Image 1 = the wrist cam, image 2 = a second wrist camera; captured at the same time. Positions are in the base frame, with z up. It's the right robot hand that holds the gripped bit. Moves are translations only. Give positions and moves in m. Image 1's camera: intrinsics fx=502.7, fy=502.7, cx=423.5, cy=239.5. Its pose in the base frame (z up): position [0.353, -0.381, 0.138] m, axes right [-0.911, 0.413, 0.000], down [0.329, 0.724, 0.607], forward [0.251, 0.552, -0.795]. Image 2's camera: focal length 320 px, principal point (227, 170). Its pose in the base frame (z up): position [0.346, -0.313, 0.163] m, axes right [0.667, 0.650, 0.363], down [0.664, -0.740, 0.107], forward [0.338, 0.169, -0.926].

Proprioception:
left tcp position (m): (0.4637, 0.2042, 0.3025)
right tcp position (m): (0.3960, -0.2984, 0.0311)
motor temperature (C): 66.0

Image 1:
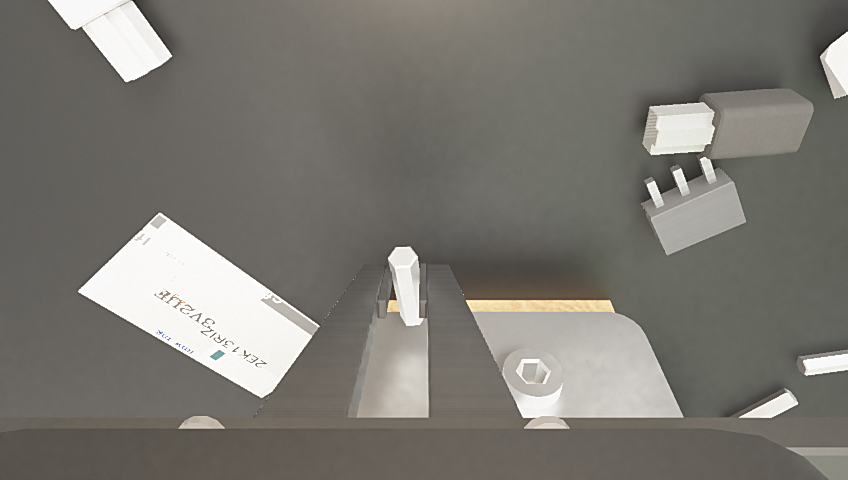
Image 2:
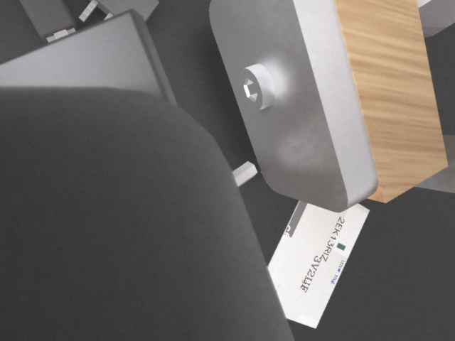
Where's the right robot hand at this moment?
(0.3960, -0.2984, 0.0311)

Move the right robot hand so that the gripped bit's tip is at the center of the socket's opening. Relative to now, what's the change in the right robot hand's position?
(-0.0298, 0.0165, 0.0187)
